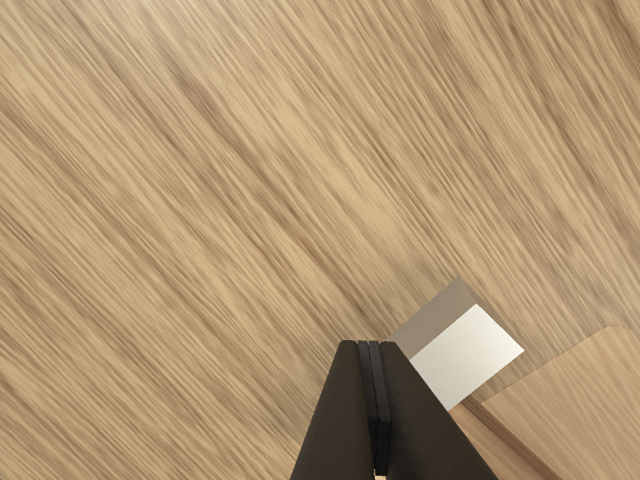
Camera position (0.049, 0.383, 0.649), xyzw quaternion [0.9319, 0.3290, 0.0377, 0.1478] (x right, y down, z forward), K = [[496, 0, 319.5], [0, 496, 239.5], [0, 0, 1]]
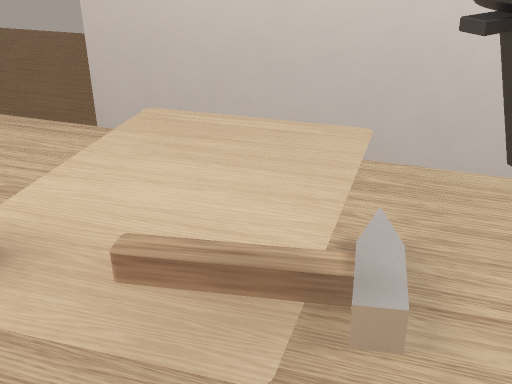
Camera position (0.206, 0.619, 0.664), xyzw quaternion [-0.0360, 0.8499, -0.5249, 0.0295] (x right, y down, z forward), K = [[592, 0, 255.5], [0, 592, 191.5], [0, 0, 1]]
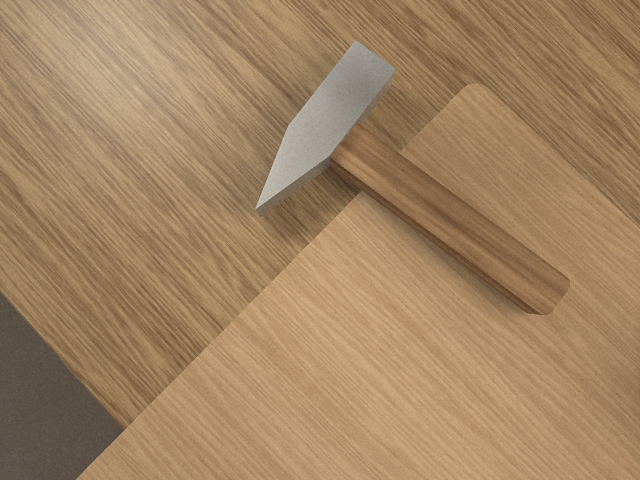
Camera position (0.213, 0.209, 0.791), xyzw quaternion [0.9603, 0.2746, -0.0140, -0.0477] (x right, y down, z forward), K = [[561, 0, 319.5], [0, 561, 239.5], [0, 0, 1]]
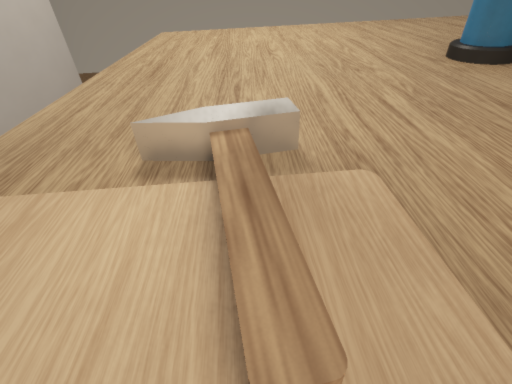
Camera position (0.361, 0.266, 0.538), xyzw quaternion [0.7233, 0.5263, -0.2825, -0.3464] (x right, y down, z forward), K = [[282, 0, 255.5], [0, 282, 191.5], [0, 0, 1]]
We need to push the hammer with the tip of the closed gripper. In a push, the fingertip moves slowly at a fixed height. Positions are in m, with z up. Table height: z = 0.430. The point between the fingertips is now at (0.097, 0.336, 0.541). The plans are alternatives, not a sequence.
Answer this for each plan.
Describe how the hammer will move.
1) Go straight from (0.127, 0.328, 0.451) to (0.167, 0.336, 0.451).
It slides, and turns clockwise by about 30° (seen from above).
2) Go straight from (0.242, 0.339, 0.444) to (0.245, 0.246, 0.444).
It slides, and turns clockwise by about 40° (seen from above).
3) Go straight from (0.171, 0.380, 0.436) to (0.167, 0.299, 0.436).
It slides along with almost no turn.
